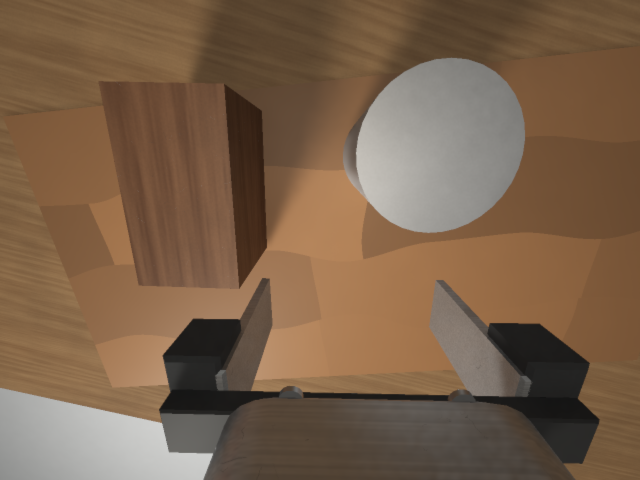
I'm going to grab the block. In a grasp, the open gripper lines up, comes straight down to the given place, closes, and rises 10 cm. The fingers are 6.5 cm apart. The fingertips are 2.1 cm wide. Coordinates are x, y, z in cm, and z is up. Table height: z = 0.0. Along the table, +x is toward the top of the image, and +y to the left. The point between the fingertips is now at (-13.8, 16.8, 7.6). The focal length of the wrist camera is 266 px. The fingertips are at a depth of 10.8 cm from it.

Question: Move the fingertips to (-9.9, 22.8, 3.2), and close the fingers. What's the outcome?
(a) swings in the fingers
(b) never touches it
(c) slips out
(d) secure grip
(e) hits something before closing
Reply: e

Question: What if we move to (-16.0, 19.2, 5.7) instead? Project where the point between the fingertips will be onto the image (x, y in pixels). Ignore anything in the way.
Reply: (298, 320)

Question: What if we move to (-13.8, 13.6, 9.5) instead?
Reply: (450, 332)
